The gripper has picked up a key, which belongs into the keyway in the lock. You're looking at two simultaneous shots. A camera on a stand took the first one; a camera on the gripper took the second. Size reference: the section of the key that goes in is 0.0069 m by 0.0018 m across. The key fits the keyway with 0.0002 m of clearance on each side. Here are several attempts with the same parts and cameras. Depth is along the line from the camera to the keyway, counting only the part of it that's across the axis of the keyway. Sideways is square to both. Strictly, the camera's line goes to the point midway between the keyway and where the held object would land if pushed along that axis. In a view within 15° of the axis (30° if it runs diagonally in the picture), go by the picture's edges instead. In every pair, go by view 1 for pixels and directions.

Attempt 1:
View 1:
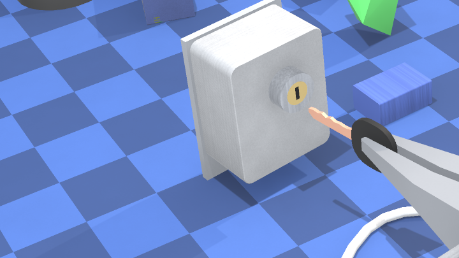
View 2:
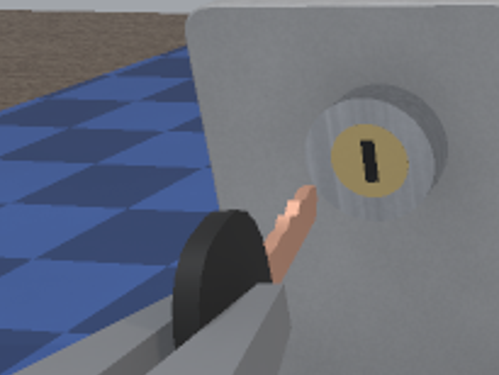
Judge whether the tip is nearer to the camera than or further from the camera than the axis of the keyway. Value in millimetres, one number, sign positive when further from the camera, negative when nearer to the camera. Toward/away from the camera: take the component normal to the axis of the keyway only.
-3.0

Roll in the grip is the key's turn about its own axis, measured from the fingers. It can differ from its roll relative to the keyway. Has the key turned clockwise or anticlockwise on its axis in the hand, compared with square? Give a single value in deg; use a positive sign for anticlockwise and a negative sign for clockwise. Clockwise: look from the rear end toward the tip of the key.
0

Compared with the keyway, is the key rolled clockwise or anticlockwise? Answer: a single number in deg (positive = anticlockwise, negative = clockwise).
-1

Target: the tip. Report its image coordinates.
[309, 109]

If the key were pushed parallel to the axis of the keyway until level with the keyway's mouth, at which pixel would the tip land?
[290, 96]

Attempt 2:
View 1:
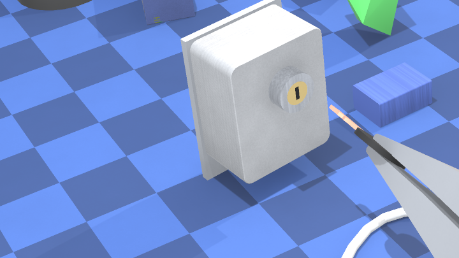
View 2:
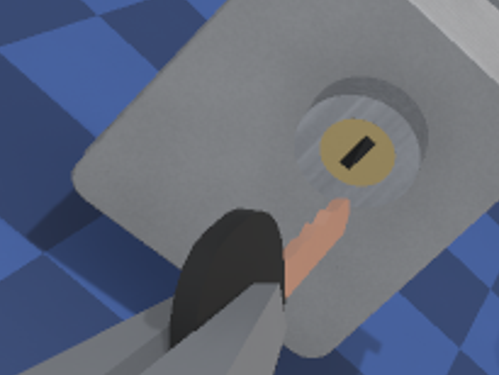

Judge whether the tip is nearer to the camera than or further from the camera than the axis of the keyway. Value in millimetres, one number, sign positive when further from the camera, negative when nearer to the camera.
-2.4

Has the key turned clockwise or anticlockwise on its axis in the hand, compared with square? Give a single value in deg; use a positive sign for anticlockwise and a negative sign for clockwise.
-7

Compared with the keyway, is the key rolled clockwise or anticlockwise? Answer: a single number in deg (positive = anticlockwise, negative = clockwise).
+41

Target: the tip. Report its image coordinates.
[331, 106]

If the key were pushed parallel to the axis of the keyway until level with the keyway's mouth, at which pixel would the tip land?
[297, 86]

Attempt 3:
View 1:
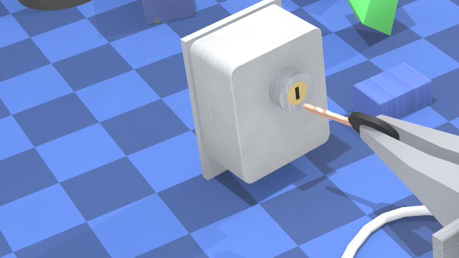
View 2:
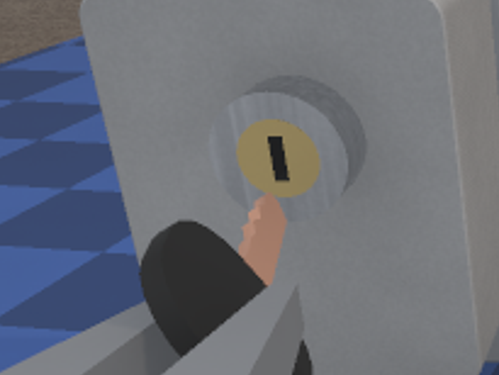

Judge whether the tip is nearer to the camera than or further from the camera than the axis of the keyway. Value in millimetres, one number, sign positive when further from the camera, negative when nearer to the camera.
+3.5

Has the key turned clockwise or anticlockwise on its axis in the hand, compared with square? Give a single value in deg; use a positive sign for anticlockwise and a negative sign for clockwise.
+28

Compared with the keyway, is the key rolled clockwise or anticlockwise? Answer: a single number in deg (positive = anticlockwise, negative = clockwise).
+28

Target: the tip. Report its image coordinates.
[304, 105]

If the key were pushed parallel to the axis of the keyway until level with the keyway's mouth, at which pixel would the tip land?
[297, 101]

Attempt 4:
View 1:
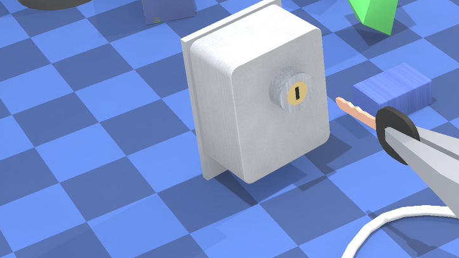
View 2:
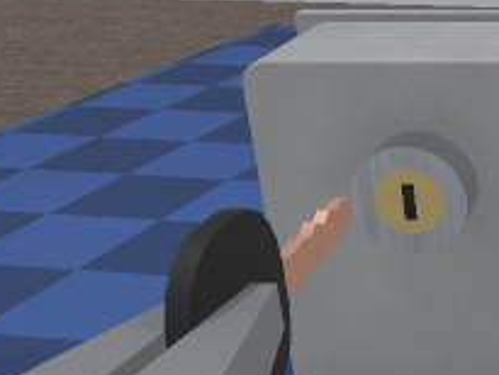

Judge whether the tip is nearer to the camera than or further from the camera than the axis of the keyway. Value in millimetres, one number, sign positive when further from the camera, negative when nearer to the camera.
-9.0

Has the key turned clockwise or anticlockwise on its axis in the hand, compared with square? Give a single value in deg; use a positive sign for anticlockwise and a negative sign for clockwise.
0

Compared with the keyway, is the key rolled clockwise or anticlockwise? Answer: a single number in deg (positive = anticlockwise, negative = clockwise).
0

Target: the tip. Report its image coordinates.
[337, 99]

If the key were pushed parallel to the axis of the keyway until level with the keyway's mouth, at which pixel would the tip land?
[294, 73]

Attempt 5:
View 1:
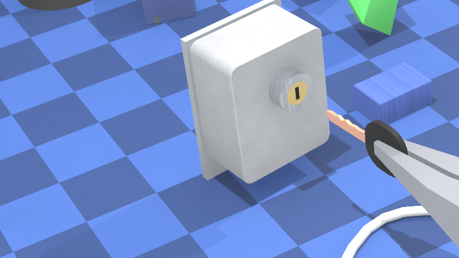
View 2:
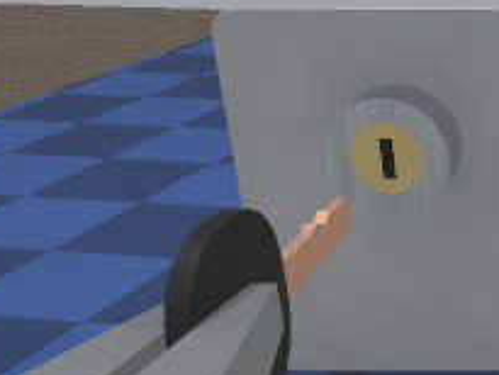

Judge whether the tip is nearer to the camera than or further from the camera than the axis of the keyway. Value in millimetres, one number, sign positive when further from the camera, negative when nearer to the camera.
0.0

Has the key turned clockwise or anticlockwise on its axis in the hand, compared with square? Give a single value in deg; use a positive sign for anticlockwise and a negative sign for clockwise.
0

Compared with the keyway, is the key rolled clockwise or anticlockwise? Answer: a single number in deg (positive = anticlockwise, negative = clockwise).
0

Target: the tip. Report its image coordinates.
[327, 112]

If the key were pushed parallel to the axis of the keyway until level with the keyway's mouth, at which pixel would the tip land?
[297, 93]

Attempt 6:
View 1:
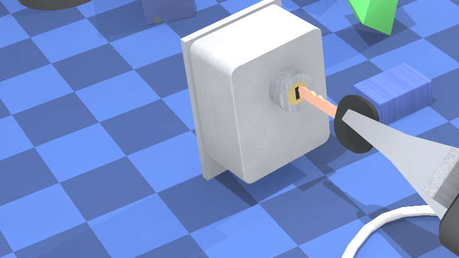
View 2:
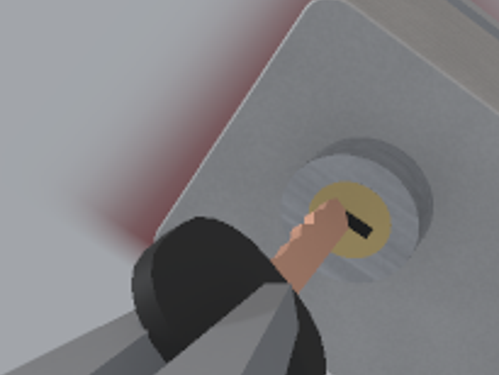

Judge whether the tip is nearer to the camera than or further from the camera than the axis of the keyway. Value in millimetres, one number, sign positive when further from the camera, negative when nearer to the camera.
-1.4

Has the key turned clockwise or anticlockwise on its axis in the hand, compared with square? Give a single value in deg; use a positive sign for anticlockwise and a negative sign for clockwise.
+30

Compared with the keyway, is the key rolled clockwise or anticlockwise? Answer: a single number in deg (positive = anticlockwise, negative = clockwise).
-21

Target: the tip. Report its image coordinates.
[299, 88]

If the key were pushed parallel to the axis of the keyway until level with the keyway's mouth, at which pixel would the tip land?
[298, 87]
